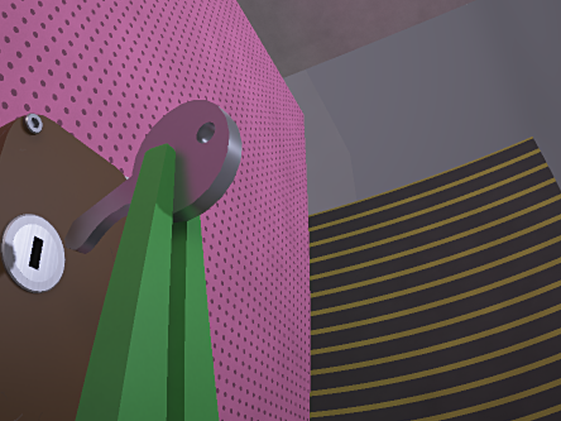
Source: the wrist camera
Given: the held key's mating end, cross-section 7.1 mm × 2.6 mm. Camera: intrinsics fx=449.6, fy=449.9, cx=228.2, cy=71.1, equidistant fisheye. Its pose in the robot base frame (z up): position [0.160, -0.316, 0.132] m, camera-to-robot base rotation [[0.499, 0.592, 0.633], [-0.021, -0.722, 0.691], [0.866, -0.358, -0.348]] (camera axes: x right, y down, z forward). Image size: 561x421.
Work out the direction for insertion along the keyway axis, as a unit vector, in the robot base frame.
[0.00, 0.00, -1.00]
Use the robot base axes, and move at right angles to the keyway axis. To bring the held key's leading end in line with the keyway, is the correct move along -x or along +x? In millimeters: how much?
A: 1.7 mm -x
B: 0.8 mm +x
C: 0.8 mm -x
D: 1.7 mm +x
B
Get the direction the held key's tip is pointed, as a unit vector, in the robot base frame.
[0.10, -0.31, -0.94]
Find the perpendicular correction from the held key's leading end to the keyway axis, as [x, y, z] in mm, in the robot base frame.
[0.8, 0.0, 0.0]
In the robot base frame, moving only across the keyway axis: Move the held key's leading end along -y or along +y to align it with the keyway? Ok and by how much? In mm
0.0 mm
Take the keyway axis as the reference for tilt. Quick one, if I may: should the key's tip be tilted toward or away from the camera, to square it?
Away
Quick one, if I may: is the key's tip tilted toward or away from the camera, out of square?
Toward
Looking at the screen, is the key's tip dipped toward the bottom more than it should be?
Yes
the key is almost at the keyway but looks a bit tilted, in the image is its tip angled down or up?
its tip is angled down.
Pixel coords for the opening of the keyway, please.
[36, 252]
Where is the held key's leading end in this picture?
[69, 244]
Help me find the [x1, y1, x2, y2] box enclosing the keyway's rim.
[28, 235, 43, 270]
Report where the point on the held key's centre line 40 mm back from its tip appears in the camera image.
[220, 130]
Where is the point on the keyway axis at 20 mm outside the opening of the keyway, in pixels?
[99, 240]
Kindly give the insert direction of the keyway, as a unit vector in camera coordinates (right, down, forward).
[-0.87, 0.36, 0.35]
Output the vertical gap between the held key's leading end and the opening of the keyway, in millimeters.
12.3 mm
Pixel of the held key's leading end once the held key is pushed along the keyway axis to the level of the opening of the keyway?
[33, 251]
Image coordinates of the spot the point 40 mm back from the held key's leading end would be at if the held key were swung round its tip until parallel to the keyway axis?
[246, 202]
